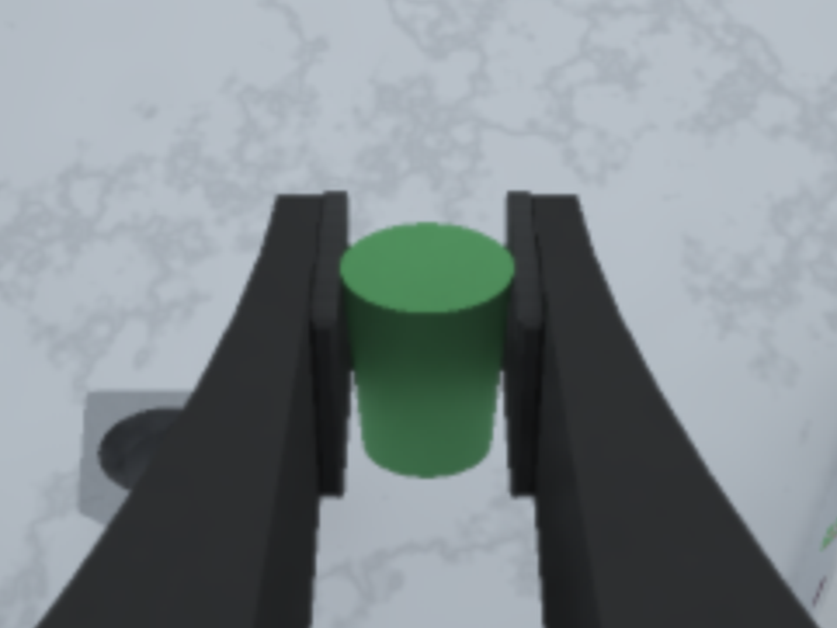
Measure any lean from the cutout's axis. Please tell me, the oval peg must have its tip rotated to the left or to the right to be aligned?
To the right.

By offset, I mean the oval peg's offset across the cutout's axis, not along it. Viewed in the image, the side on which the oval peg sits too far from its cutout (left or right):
Right

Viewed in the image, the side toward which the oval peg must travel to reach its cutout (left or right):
Left

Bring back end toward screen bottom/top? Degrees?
Toward screen bottom, 8.6°

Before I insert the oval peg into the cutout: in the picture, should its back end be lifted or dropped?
Dropped
